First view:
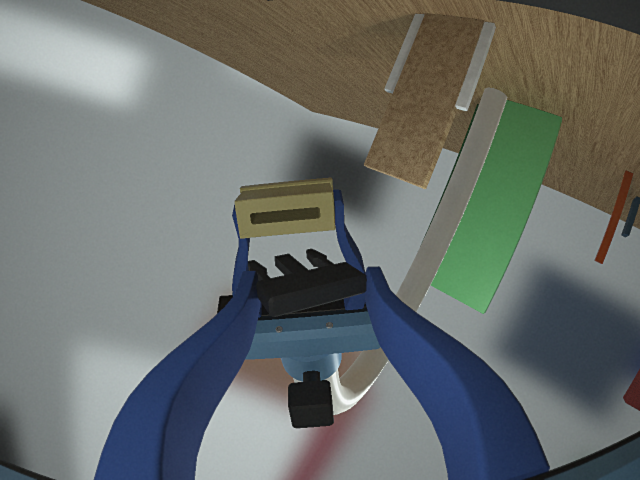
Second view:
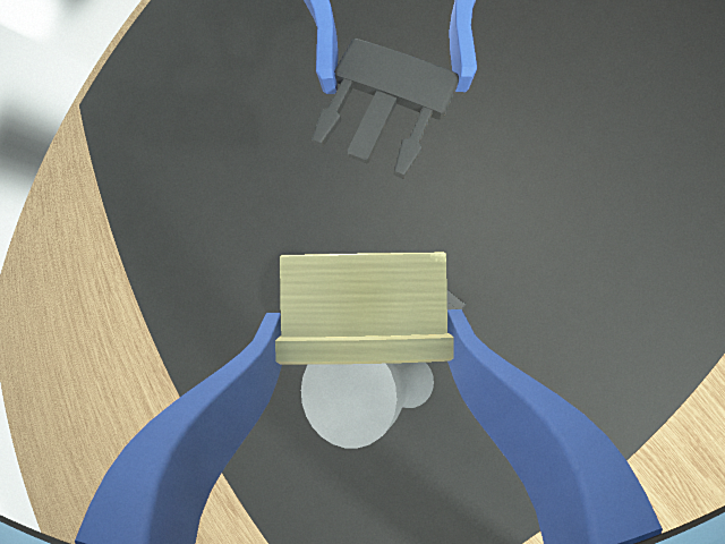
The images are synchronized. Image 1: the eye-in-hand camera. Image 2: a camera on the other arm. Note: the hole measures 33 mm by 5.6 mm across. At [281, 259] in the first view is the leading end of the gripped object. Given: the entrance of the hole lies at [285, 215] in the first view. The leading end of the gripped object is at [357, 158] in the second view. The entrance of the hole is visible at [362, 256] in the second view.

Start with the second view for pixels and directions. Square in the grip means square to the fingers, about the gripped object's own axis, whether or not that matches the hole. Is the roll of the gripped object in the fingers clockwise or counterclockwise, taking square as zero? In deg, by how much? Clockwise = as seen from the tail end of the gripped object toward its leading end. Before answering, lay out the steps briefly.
Across its leading end, its midline runs from [312, 141] to [404, 177]
Square in the fingers, that would run from [312, 141] to [404, 177]
So it's rolled about 0°
So: 0°
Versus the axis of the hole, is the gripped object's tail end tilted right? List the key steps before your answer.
Leading end at [357, 158]
30 mm back along its center line: [397, 75]
If it were straight, that would be at [356, 68]
The difference has a component of 41.2 px right
At about 3.31 px/mm, that's 41.2 / 3.31 = 12.4 mm
Its tail end leans asin(12.4 / 30) = 24° that way, so its leading end points left
So: yes
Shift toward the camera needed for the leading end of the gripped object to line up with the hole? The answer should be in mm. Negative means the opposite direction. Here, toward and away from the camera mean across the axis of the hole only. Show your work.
The second view: leading end at [357, 158], hole at [362, 256]
The first view: leading end at [281, 259], hole at [285, 215]
Let g be the gap along the axis, d the offset away from the second view's camera, and s the offset to the right in the second view
s ≈ -1.1 mm
In the second view it looks 27.6 mm out along the axis: 1.0 g - 0.08 d = 27.6
In the first view it looks 17.5 mm out along the axis: 0.28 g - 0.91 d - 0.29 s = 17.5
Solving: g = 26.7 mm, d = -10.7 mm
So: -10.7
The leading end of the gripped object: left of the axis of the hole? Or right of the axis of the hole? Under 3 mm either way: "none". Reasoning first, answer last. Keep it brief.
Leading end at [357, 158], hole at [362, 256]
Gap along the axis ≈ 26.8 mm
Pushed straight in, it lands at [358, 253]
Its miss has a component of 4.0 px left
Scale that way ≈ 3.52 px/mm
Offset = 4.0 / 3.52 = 1.1 mm
So: none
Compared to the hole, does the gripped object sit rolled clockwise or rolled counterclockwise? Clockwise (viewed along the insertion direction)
clockwise
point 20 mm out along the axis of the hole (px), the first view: [282, 229]
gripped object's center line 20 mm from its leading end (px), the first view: [301, 277]
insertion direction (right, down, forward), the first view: [-0.05, -0.36, 0.93]
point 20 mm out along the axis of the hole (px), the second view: [361, 190]
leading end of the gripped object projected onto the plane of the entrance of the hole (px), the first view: [285, 237]
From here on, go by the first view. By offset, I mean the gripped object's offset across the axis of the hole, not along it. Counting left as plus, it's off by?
-1.9 mm
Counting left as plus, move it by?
1.9 mm
